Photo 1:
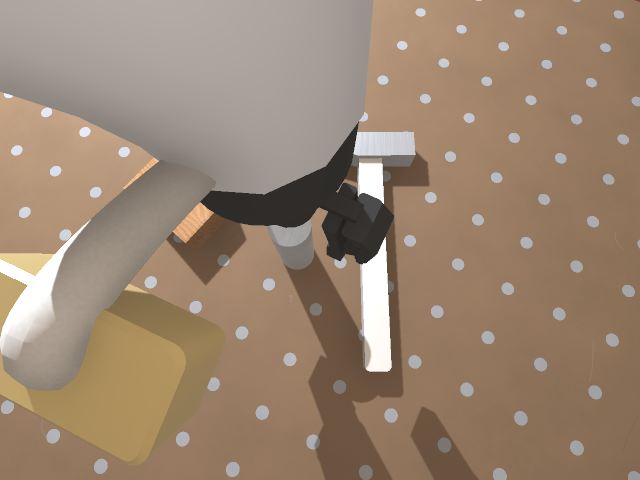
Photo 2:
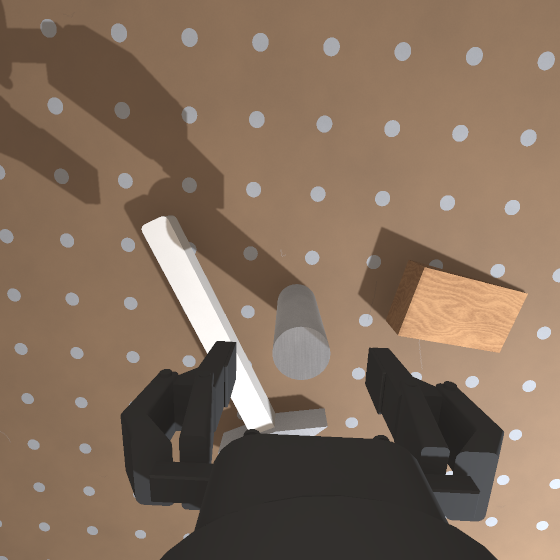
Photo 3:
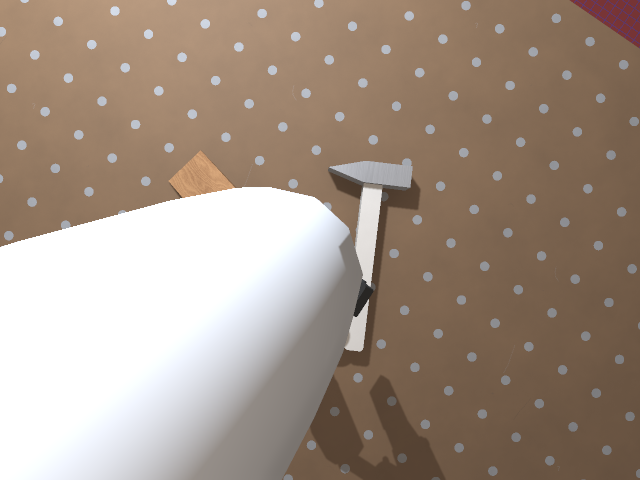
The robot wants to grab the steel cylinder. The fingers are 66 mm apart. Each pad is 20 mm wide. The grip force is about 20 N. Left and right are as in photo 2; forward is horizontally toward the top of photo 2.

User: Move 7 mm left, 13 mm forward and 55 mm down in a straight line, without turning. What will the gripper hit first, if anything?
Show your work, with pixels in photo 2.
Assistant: Path of the gripper's tip: (301, 363) to (288, 304)
Height above the table: 101 mm to 45 mm
Nothing is in the way.
Answer: Nothing
